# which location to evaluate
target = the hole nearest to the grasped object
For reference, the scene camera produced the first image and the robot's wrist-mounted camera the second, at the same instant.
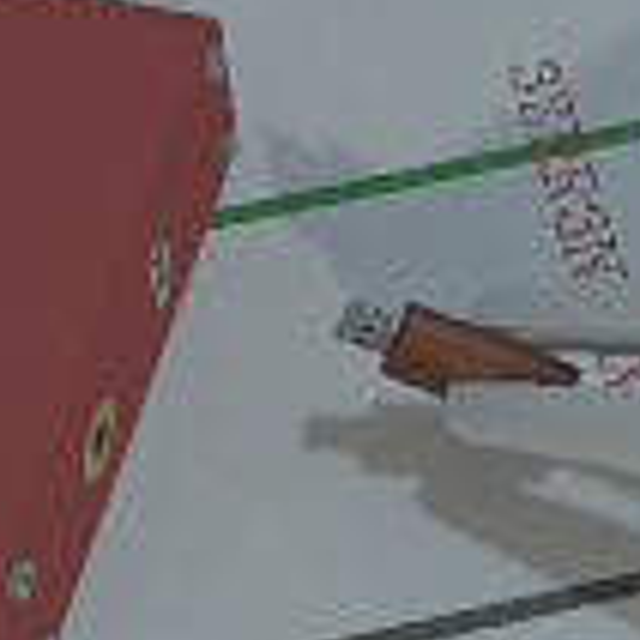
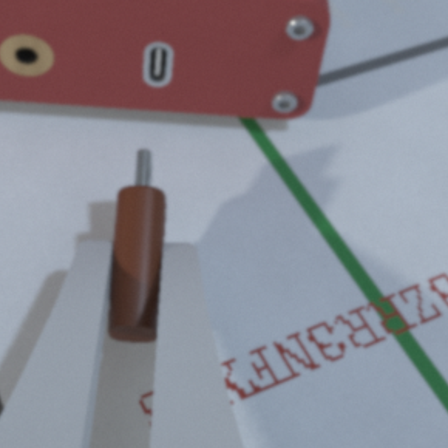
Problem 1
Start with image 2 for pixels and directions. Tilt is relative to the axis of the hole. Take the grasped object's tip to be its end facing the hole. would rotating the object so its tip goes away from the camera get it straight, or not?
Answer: yes
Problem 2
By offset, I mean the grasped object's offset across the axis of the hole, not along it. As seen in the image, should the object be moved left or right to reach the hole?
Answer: Right
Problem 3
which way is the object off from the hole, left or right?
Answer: left
